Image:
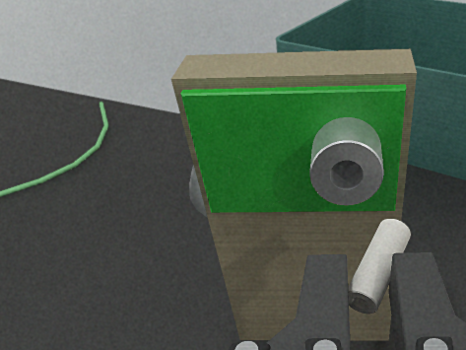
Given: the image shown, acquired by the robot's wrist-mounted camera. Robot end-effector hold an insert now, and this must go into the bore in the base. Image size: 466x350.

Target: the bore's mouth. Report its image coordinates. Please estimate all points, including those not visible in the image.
(346, 175)
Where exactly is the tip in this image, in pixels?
(394, 230)
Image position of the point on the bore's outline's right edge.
(363, 174)
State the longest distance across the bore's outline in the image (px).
34 px
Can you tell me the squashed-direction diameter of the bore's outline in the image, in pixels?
29 px
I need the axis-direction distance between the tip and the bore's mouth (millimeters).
19 mm
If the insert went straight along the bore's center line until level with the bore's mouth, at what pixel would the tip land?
(390, 189)
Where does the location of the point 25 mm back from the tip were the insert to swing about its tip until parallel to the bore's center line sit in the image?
(402, 298)
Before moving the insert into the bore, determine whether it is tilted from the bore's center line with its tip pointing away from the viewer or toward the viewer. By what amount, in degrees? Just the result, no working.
Toward, 8°
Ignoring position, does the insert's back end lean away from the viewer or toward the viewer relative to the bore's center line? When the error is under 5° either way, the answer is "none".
Away
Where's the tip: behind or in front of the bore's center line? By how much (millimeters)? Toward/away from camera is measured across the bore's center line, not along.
Behind, 6 mm
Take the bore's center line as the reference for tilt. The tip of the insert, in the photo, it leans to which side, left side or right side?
right
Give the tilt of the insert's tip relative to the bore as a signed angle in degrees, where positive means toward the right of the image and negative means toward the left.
+23°
